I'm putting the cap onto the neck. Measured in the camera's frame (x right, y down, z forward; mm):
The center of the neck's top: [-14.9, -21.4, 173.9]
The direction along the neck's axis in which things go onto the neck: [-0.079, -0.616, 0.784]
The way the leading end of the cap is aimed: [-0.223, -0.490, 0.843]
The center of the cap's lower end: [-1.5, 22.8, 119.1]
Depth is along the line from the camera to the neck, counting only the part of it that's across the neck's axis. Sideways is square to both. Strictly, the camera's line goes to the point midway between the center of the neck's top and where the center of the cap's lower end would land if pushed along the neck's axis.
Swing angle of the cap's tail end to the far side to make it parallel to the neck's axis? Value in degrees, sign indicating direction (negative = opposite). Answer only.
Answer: 7.8
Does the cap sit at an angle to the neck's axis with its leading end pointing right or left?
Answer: left
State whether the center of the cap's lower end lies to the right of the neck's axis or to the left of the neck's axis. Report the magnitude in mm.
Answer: right, 8 mm
